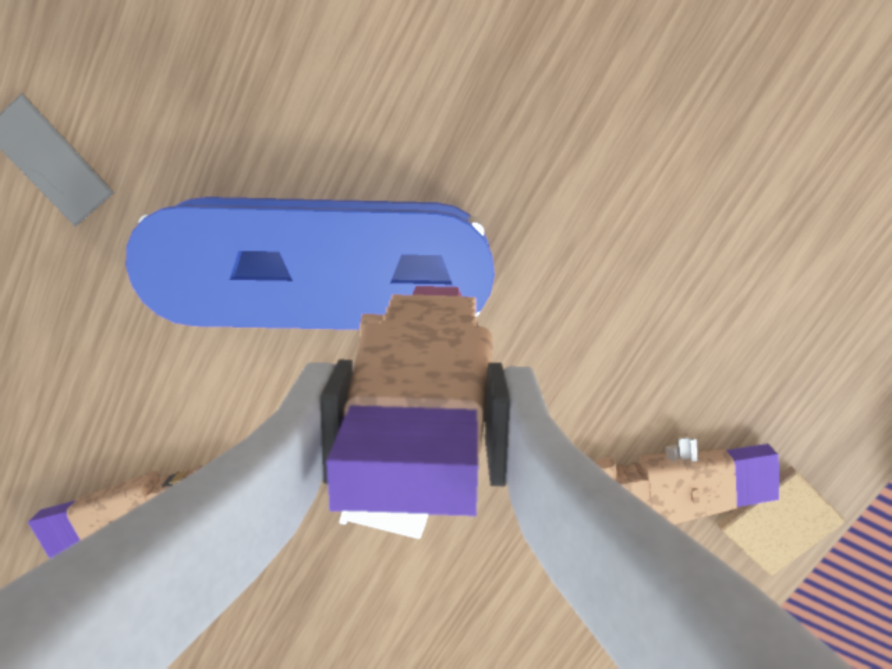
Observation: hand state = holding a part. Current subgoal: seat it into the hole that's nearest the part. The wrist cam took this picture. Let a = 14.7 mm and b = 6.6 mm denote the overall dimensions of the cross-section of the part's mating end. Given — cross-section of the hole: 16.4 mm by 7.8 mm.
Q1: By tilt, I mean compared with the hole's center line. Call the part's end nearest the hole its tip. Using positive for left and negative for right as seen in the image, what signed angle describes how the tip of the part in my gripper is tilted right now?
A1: -1.9°
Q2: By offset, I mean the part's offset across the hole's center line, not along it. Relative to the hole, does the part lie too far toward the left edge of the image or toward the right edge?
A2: It lies too far toward the right edge.
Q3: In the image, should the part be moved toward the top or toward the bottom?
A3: Top
